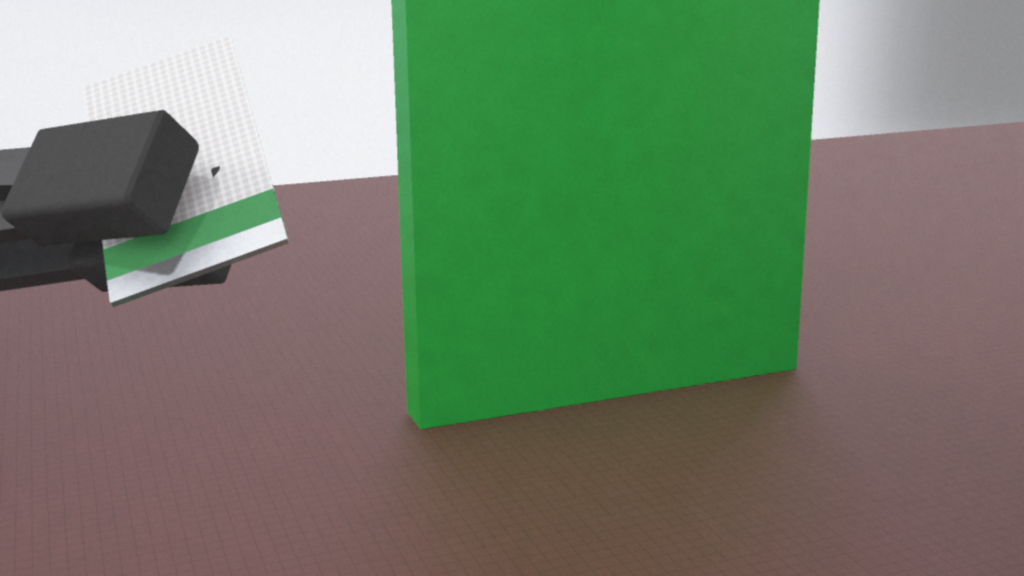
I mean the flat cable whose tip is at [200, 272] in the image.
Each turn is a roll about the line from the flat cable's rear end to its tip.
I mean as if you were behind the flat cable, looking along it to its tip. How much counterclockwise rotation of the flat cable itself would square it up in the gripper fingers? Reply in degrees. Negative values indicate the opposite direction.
-15.6
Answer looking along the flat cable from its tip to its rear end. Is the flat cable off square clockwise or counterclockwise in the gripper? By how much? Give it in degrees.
15.6° clockwise
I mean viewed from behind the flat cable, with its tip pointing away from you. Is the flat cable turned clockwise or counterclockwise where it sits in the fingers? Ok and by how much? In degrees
15.6° counterclockwise
